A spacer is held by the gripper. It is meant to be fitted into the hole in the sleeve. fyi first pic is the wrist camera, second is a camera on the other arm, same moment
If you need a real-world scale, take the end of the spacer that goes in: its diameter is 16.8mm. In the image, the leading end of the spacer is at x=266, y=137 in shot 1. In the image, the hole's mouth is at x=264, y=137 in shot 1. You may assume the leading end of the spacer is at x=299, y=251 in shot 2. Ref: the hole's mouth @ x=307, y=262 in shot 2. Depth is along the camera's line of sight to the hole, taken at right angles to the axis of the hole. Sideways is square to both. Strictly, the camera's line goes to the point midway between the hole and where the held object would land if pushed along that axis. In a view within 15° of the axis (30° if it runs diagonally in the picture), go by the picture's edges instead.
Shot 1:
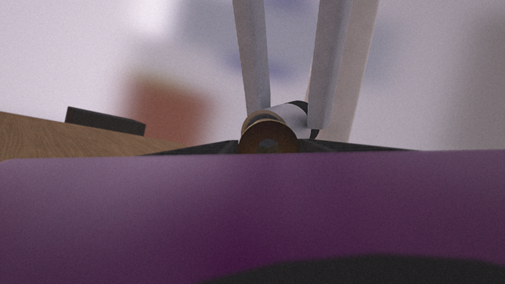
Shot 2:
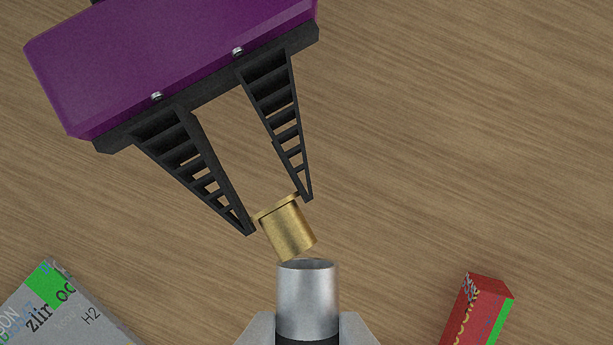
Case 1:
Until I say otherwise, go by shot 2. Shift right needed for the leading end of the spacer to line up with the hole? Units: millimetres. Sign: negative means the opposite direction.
3.3
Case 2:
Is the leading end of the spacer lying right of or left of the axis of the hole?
Left
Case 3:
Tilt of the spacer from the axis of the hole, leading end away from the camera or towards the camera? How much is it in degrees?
Towards, 1°
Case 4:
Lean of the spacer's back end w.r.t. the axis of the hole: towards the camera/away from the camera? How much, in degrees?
Away, 1°
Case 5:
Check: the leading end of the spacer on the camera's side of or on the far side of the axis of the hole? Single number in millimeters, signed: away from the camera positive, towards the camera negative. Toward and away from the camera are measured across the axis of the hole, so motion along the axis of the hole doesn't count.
-1.4
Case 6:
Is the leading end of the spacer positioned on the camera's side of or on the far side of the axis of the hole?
Camera's side
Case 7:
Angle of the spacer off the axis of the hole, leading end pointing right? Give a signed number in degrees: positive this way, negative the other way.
29
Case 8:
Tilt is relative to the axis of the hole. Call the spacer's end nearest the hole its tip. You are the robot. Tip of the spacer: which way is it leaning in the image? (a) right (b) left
a
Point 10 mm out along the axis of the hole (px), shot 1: x=253, y=142
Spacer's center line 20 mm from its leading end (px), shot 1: x=268, y=150
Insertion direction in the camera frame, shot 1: [0.50, -0.21, 0.84]
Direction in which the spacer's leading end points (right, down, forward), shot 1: [0.01, -0.24, 0.97]
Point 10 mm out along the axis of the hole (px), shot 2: x=307, y=237
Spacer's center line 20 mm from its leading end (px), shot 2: x=274, y=206
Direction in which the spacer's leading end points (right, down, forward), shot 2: [0.49, 0.87, -0.04]
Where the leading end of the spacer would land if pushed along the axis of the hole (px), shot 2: x=299, y=263
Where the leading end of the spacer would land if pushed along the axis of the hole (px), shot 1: x=271, y=135
